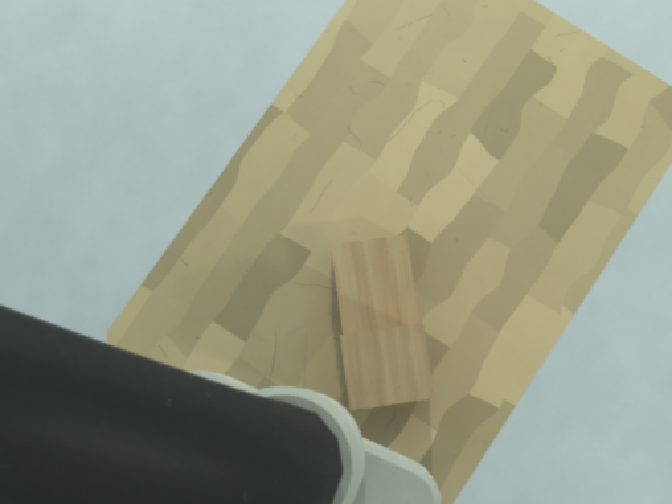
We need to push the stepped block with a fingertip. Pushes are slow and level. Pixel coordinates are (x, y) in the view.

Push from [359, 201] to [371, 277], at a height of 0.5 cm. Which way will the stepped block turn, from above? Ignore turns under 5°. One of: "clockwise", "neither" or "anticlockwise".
neither
